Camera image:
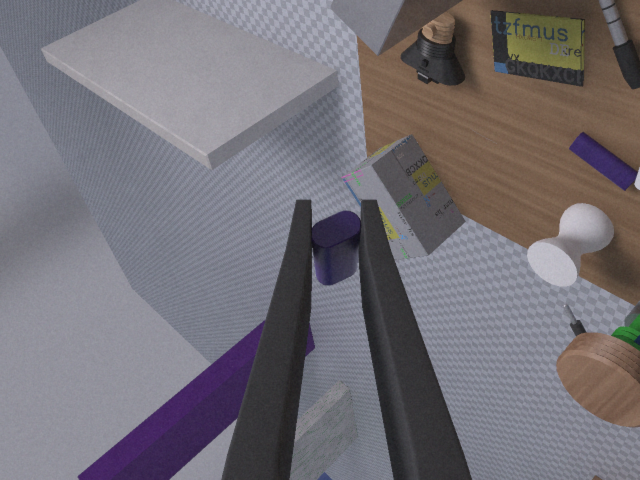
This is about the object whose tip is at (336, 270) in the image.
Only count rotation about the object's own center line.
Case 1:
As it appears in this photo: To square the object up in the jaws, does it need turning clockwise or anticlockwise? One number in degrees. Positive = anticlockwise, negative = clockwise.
-25.5
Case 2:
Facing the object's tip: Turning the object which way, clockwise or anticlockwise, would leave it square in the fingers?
anticlockwise
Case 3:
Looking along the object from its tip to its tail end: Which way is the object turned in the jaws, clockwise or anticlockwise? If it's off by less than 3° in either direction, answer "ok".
clockwise
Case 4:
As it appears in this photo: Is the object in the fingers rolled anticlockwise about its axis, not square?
yes
